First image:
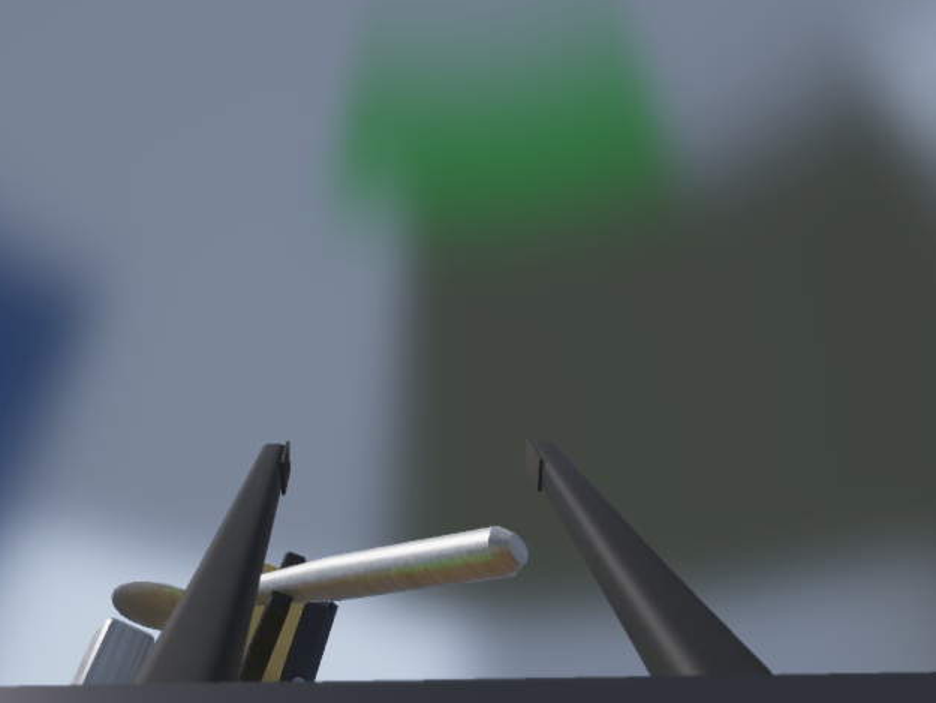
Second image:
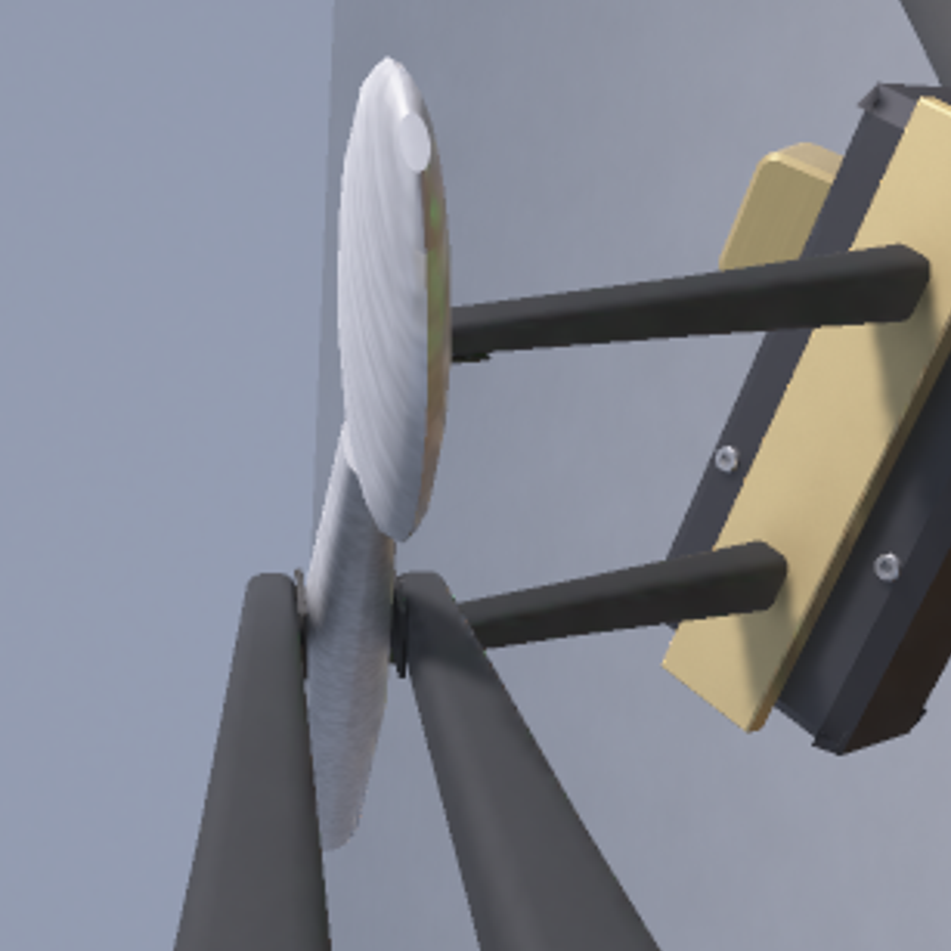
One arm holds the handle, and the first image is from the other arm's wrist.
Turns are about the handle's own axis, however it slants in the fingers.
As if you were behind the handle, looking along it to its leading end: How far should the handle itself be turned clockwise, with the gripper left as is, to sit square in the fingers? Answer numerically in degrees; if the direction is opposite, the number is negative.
+5
